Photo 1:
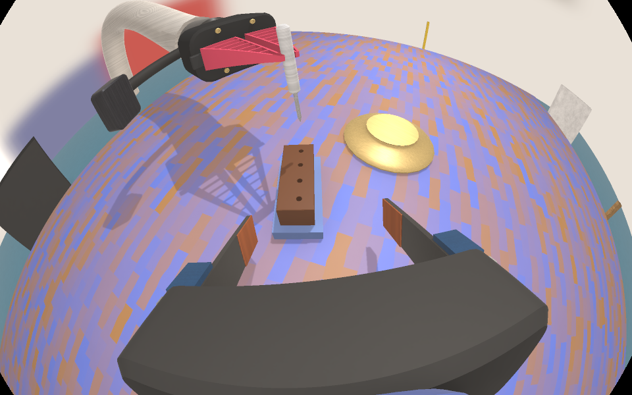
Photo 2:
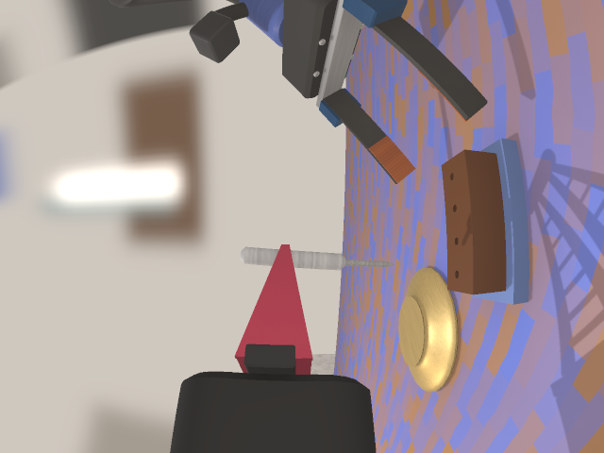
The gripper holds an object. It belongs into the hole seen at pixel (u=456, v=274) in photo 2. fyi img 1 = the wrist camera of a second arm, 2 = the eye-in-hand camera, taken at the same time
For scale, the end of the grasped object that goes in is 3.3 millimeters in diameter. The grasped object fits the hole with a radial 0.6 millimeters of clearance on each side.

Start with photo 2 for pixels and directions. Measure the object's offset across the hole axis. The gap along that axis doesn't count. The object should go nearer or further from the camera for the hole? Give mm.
Nearer, 1.7 mm.

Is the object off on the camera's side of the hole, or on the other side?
the other side

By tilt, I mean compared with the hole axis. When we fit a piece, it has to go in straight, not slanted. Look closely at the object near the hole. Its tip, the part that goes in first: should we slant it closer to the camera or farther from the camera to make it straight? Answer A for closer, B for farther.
A

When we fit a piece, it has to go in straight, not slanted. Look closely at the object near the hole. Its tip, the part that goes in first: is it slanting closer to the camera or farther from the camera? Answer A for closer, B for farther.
B

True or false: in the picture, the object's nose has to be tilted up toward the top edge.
True

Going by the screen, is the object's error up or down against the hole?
The error is up on the screen.
